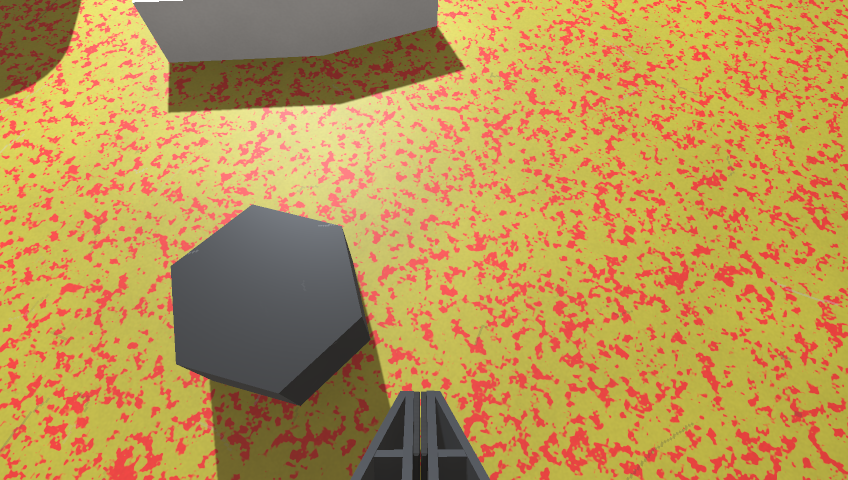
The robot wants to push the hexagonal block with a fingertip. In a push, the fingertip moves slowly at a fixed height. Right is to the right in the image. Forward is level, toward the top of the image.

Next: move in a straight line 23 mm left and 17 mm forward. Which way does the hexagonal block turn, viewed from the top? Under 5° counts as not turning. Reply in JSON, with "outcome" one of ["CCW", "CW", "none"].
{"outcome": "none"}

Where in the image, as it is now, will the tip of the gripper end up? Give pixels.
[318, 338]

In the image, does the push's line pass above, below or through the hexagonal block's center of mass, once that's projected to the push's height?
Through it

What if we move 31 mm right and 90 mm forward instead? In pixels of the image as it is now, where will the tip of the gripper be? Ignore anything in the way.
[527, 92]
